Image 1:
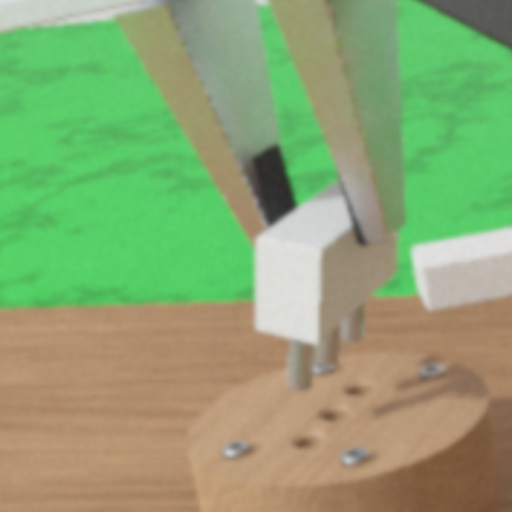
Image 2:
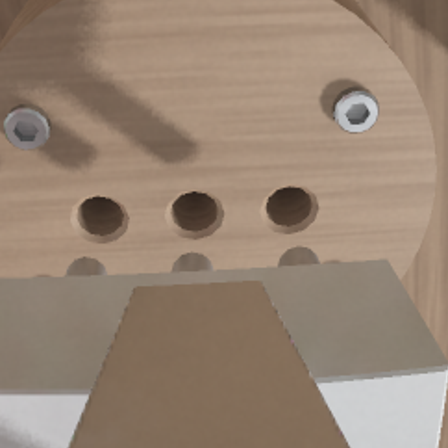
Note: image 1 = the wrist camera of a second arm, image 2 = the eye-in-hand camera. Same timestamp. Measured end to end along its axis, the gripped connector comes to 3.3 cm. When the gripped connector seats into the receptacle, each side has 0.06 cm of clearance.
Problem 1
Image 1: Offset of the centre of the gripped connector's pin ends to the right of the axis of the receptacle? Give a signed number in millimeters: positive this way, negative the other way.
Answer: +0.3
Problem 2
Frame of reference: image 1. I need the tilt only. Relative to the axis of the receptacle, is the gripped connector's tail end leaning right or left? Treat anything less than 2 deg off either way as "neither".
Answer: right
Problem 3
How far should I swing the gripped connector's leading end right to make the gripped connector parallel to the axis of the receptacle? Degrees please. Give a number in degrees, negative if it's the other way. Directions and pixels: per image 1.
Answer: +11
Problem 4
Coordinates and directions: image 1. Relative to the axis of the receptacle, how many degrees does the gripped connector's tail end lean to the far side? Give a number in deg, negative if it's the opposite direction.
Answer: -6
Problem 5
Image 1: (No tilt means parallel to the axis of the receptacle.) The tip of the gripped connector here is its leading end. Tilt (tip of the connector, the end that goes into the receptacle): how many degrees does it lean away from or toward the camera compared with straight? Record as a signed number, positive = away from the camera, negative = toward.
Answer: 6°
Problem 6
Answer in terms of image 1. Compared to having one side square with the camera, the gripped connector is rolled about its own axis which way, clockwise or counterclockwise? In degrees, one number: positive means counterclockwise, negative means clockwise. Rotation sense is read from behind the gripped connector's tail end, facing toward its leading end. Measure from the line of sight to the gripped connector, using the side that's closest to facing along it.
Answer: -25
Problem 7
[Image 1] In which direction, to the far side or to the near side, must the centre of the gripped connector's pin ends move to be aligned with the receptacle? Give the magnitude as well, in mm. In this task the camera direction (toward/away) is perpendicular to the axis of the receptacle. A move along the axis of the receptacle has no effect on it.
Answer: 0.5 mm to the near side
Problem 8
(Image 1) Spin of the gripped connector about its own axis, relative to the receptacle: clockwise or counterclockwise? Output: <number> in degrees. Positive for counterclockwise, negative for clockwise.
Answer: 0
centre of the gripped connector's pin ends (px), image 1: [327, 360]
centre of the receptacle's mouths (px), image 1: [335, 413]
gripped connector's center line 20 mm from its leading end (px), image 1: [330, 270]
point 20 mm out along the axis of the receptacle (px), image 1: [318, 323]
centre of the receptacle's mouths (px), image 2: [194, 215]
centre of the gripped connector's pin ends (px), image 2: [192, 271]
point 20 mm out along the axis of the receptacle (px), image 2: [199, 321]
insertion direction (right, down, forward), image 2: [-0.01, -0.49, 0.87]
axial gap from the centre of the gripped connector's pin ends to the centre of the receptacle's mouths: 11.5 mm
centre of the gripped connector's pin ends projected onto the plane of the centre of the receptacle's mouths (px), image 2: [190, 215]
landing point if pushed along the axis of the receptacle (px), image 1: [336, 411]
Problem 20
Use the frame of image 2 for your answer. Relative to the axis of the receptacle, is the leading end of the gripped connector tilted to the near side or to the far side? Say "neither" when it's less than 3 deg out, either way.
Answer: far side
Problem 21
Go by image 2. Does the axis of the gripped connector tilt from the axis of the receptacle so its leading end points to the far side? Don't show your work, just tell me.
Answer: yes
